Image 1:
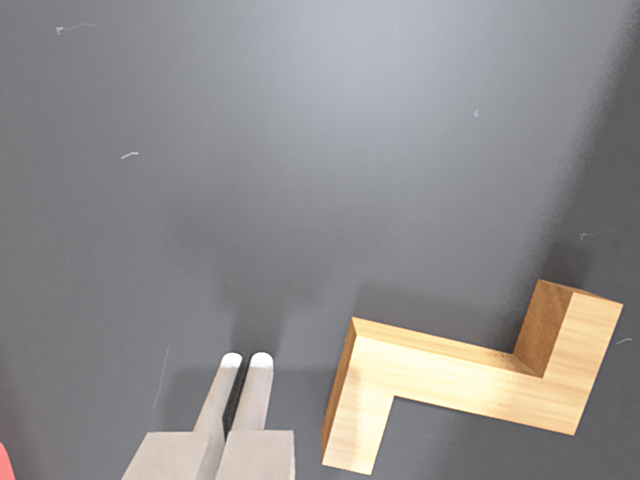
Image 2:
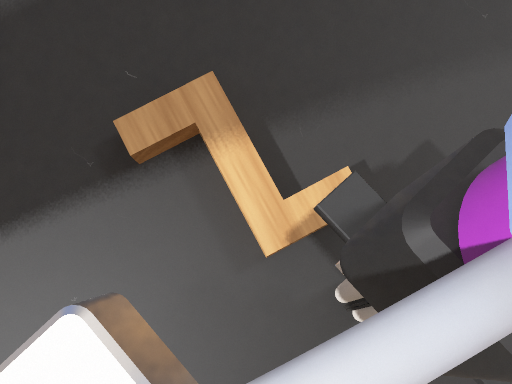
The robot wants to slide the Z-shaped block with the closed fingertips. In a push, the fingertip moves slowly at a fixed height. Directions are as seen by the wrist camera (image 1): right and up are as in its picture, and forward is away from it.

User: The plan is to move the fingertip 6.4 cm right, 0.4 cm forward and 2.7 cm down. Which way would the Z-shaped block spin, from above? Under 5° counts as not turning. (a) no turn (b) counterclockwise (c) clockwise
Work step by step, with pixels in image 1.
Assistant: The push goes from (248, 365) to (400, 425).
In image 1, it goes mostly right.
The center of mass is at (457, 373). Projected to the push's height, it's at (454, 369).
The push's line passes below the center of mass.
Pushing right, below the center of mass, turns it counterclockwise.
Answer: b
